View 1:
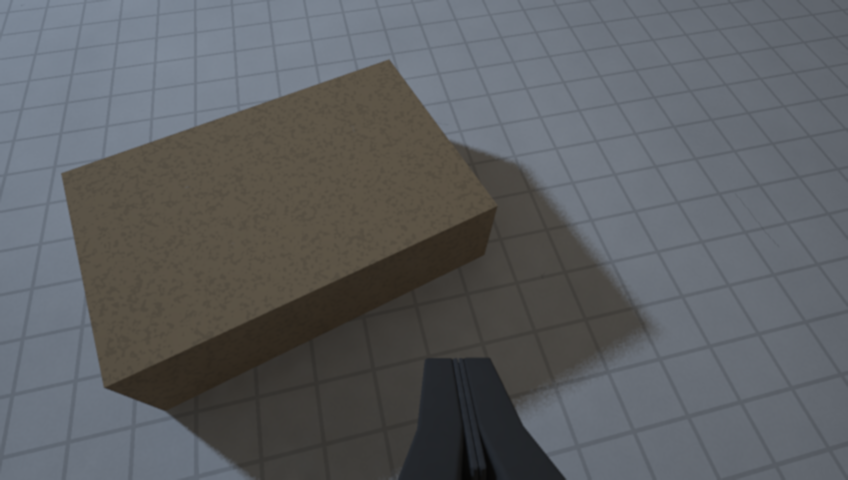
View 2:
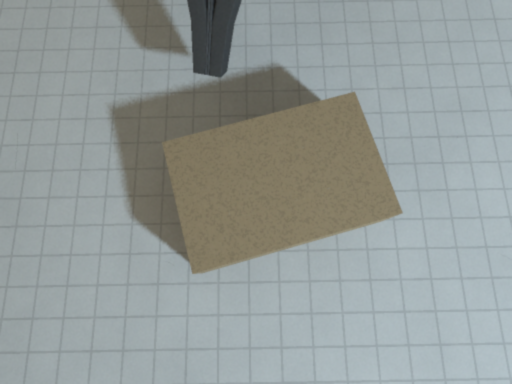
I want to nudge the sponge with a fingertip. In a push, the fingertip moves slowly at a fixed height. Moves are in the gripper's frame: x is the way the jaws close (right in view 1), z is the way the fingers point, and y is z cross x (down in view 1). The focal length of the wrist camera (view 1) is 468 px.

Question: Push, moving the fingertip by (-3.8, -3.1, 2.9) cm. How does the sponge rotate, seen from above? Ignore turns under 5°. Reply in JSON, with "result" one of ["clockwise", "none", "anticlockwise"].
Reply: {"result": "none"}
